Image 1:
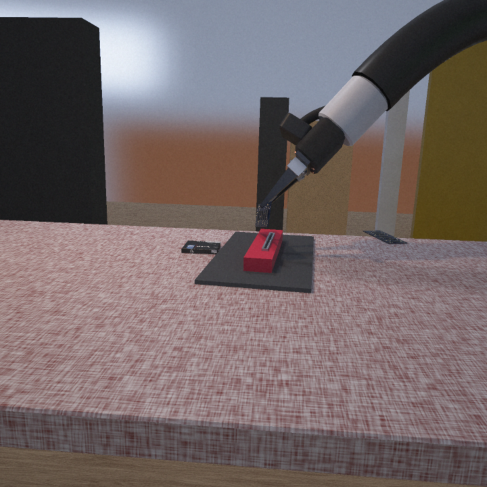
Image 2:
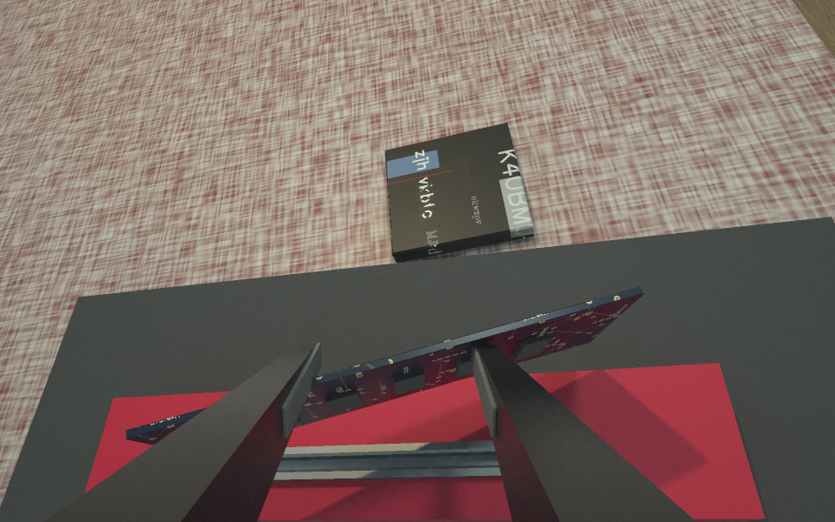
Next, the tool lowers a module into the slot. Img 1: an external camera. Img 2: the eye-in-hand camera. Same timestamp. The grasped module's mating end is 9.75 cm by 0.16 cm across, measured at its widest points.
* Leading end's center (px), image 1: [260, 227]
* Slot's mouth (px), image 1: [268, 240]
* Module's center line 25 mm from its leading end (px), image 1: [263, 209]
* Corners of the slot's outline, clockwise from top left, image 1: [271, 232], [273, 233], [266, 248], [263, 248]
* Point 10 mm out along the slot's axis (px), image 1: [269, 233]
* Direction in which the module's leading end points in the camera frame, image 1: [-0.14, 0.99, 0.03]
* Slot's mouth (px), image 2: [375, 460]
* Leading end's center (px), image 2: [403, 393]
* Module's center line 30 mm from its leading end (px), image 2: [400, 363]
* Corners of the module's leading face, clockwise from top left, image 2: [211, 444], [577, 339], [580, 345], [212, 451]
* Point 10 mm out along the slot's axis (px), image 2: [363, 454]
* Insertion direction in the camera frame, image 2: [0.23, 0.49, 0.84]
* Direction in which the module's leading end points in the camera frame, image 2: [0.00, 0.43, 0.90]
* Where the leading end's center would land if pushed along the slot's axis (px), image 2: [417, 408]
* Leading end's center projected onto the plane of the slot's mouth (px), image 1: [260, 237]

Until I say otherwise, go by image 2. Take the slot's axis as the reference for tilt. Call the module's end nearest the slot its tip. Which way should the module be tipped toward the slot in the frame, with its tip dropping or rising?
dropping

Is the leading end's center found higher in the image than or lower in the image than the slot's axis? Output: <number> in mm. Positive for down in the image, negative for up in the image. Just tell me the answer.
-13

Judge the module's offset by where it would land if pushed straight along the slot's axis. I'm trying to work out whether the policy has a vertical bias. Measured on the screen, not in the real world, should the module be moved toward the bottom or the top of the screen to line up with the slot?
Bottom

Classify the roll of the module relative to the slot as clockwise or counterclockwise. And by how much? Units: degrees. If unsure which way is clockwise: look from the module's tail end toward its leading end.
Counterclockwise, 16°

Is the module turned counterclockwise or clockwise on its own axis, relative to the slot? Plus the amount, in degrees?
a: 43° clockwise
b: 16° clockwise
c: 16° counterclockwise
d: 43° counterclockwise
c

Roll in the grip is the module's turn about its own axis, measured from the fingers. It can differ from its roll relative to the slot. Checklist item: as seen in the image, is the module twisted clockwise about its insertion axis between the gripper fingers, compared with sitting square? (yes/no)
No

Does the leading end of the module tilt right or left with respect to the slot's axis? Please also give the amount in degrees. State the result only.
Left, 13°

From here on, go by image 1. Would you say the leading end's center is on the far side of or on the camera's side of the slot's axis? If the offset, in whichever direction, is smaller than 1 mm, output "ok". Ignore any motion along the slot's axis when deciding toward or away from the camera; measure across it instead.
Far side
